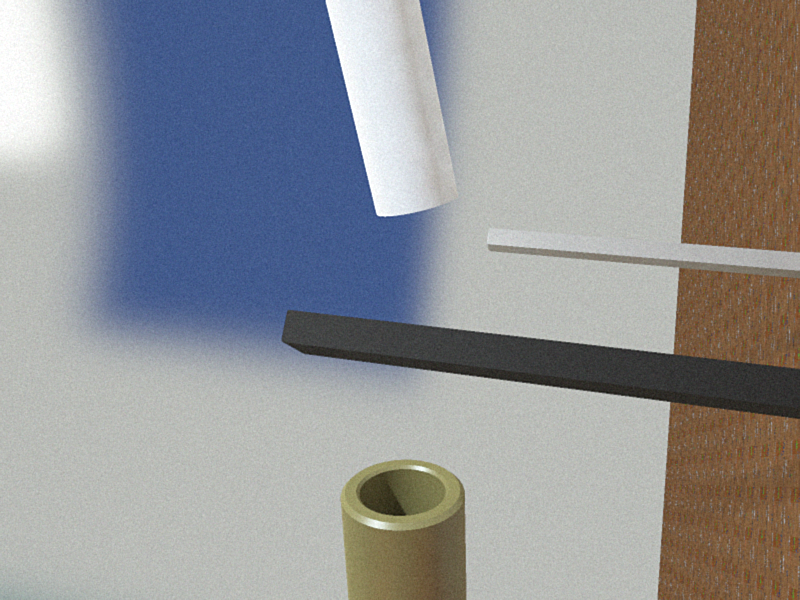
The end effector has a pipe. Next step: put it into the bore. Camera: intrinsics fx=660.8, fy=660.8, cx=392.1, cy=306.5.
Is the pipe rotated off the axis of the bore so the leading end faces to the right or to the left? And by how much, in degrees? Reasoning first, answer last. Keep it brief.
Leading end at [417, 204]
10 mm back along its center line: [389, 80]
If it were straight, that would be at [412, 77]
The difference has a component of 22.9 px to the left
At about 12.75 px/mm, that's 22.9 / 12.75 = 1.8 mm
Its rear end leans asin(1.8 / 10) = 10° that way, so its leading end points to the right
Answer: 10° right

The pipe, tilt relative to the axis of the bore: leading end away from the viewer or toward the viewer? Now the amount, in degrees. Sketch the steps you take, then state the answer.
If it were straight, the pipe would be seen about 82° from end-on
It's seen about 81° from end-on
Its rear end leans 82 - 81 = 1° toward the viewer, so its leading end points away from the viewer
Answer: 1° away

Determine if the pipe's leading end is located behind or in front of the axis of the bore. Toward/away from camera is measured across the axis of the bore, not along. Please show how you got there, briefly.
Leading end at [417, 204], bore at [402, 488]
Gap along the axis ≈ 24.7 mm
Pushed straight in, it lands at [426, 469]
Its miss has a component of 18.6 px away from the viewer
Scale that way ≈ 5.85 px/mm
Offset = 18.6 / 5.85 = 3.2 mm
Answer: behind

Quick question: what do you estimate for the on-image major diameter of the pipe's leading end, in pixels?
83

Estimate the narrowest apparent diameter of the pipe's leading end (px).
13

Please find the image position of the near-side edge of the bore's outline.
[402, 514]

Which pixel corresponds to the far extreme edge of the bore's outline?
[402, 466]

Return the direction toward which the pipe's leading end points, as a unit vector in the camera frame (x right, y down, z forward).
[0.22, 0.93, 0.29]

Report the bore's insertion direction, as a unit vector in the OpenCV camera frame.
[0.05, 0.96, 0.28]

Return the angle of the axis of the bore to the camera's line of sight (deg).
58
